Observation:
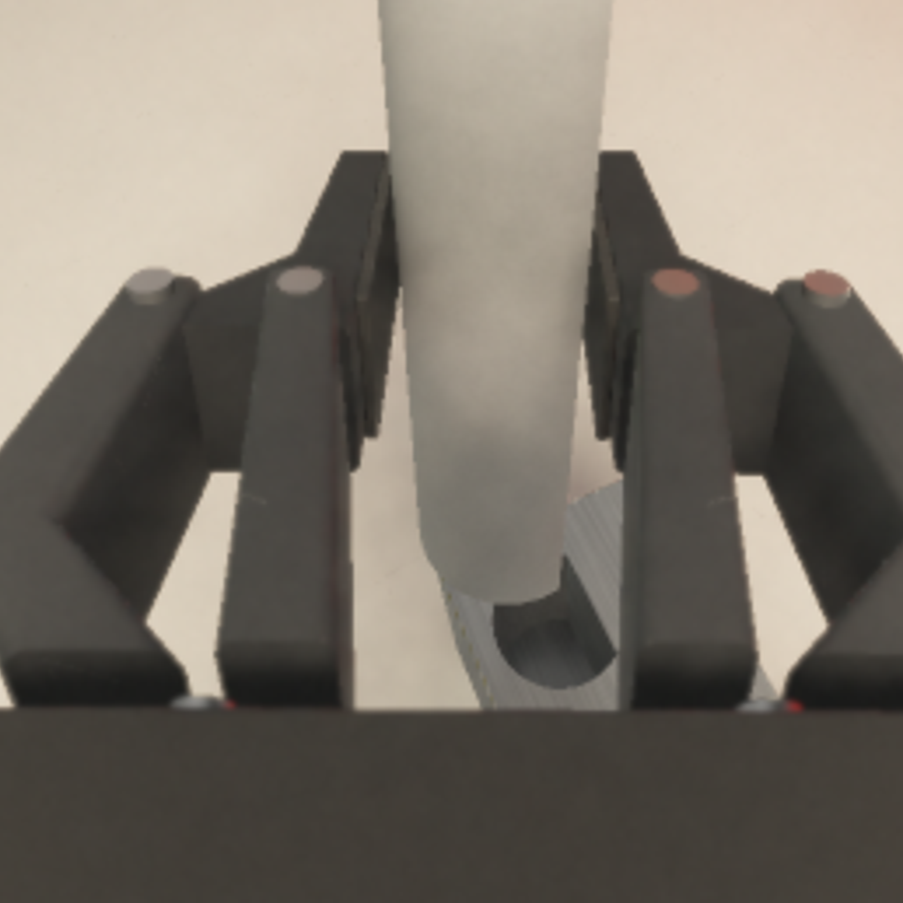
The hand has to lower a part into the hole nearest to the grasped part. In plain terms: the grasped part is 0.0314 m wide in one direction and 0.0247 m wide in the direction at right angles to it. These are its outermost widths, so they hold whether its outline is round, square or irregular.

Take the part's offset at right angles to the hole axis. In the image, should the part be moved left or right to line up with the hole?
Right
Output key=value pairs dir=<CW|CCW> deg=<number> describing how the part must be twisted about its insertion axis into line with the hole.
dir=CCW deg=24
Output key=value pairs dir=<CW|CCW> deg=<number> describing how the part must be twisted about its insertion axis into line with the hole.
dir=CCW deg=24
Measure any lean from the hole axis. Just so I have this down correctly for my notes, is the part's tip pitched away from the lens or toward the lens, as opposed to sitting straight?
Toward
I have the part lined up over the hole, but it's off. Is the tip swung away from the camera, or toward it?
Toward the camera.
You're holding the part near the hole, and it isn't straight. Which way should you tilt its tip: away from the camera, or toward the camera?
away
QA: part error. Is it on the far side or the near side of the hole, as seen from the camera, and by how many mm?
Near side, 7.5 mm
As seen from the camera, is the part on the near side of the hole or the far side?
near
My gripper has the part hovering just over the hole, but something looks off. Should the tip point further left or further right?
Further right.
